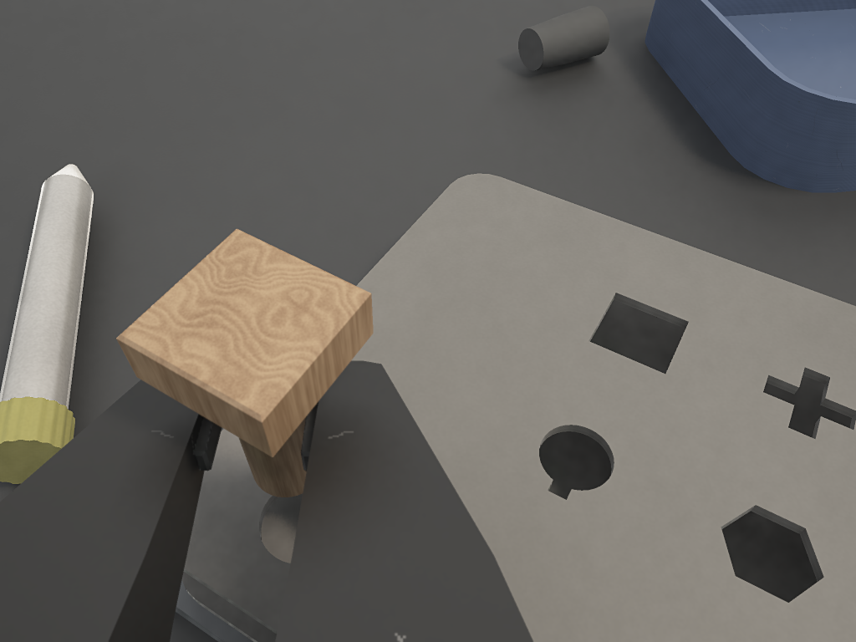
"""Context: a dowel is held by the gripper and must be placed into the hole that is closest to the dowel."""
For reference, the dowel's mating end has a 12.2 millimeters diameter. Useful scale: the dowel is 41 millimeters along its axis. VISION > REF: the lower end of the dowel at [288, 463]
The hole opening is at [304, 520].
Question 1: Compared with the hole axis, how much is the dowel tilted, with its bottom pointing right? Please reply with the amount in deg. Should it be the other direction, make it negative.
1
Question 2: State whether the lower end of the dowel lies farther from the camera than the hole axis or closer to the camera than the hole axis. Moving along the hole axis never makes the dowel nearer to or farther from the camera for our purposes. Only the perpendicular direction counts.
farther
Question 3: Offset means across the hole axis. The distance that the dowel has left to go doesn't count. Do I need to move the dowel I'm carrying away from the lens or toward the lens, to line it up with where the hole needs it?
I need to move it toward the lens.
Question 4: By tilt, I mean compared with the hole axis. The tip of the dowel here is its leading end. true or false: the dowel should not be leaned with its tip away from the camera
true
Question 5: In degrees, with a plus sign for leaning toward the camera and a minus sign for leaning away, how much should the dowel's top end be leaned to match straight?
-3°
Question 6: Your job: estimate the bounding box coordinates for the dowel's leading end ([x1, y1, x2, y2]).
[252, 431, 325, 497]
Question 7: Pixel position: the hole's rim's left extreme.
[259, 533]
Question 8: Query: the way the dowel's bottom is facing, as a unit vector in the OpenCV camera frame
[-0.03, 0.62, 0.79]
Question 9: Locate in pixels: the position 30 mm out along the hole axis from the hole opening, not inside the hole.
[282, 427]
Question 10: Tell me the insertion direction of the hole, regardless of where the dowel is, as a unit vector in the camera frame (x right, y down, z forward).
[-0.03, 0.66, 0.75]
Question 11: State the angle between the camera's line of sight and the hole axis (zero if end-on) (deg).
27
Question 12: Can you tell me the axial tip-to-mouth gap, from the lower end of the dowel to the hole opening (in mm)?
11.9
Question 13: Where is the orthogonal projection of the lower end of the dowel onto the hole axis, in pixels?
[296, 487]
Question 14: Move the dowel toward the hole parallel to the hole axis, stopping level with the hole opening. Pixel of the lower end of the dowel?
[296, 496]
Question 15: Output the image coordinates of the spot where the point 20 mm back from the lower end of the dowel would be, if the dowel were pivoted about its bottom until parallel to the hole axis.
[272, 393]
